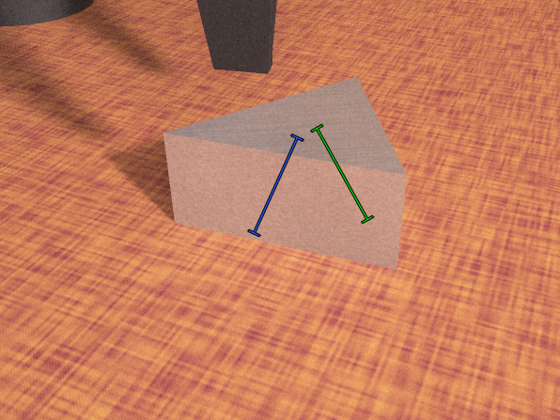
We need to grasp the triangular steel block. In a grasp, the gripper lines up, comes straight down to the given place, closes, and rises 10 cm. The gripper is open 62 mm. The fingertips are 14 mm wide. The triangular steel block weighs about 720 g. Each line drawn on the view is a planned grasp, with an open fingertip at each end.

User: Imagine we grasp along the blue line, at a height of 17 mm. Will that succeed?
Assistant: No.
